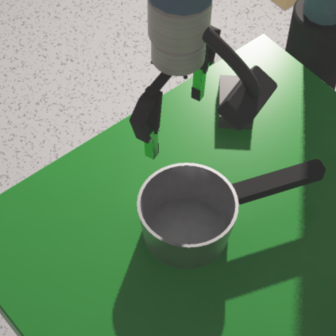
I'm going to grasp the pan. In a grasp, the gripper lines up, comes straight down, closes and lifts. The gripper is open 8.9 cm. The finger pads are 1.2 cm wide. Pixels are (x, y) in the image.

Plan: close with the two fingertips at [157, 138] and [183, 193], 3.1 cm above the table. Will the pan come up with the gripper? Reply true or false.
true
